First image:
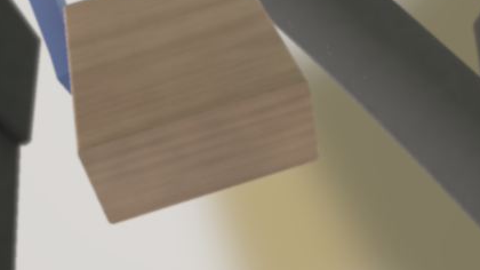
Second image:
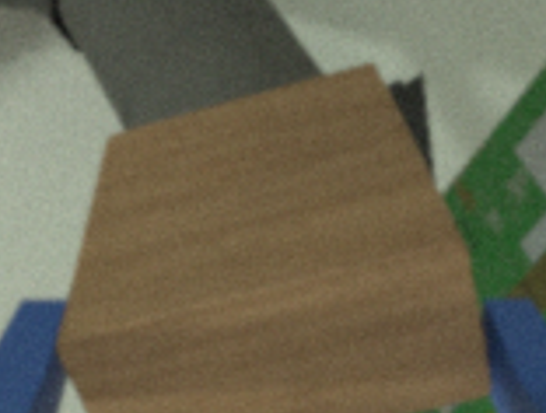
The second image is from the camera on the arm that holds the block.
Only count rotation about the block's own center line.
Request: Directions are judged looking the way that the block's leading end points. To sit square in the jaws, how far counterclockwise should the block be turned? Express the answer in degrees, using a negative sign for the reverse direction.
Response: -16
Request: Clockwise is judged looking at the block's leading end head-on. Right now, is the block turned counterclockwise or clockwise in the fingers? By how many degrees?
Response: clockwise, 16°
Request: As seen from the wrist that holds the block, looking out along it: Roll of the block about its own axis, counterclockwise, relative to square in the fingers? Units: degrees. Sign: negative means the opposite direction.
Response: 16
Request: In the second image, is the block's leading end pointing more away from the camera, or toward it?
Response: away
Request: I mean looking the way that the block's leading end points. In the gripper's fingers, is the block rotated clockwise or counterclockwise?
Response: counterclockwise
